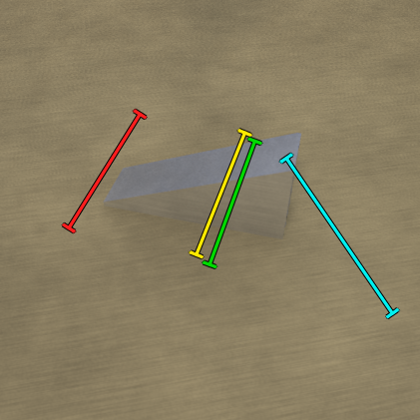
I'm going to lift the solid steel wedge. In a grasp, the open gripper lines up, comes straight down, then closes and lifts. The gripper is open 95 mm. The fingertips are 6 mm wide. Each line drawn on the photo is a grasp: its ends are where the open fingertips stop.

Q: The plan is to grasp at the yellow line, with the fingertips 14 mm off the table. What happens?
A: It's held firmly, and lifts cleanly.
